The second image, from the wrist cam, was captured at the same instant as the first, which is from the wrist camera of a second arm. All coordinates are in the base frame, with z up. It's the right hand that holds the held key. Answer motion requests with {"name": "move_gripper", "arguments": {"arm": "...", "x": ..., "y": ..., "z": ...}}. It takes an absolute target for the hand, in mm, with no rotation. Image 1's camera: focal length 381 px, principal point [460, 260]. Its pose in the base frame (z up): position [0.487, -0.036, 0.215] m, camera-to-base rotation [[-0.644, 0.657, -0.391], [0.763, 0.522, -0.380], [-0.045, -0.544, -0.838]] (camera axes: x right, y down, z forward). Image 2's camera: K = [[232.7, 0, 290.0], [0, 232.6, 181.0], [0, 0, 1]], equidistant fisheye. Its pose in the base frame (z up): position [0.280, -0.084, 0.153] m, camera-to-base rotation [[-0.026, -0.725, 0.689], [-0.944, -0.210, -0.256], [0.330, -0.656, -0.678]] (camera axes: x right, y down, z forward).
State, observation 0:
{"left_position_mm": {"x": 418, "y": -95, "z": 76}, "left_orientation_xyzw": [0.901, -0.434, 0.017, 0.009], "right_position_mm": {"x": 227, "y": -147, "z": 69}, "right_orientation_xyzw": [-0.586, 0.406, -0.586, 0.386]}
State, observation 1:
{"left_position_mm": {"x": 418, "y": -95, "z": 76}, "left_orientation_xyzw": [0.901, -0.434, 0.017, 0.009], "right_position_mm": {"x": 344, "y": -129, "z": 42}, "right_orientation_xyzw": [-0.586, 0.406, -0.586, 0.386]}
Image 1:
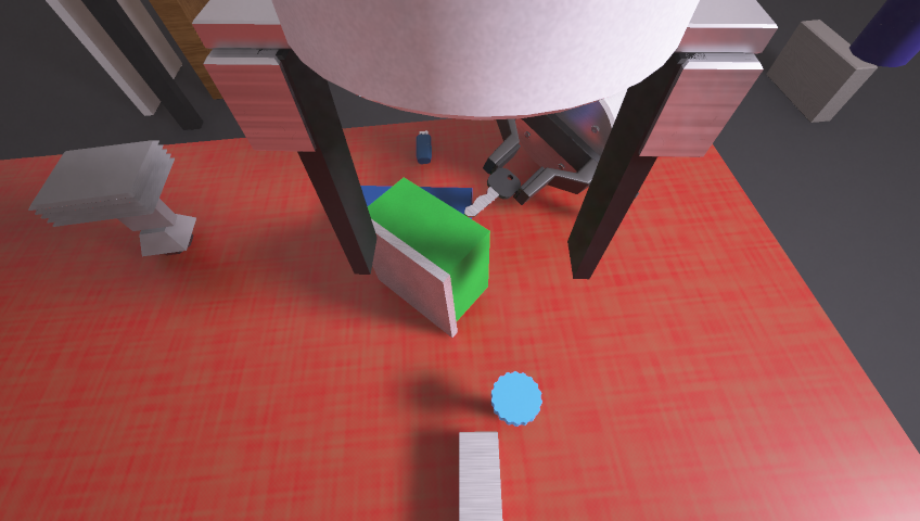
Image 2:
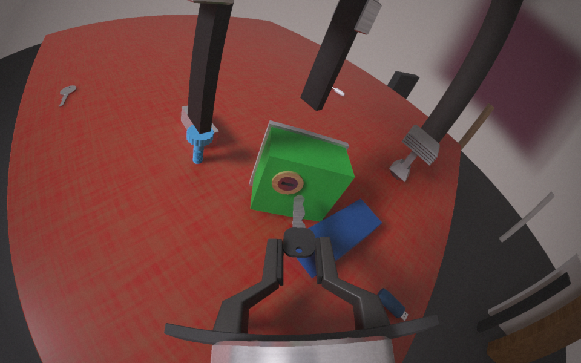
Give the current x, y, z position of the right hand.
{"x": 344, "y": -129, "z": 42}
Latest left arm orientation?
[0.901, -0.434, 0.017, 0.009]
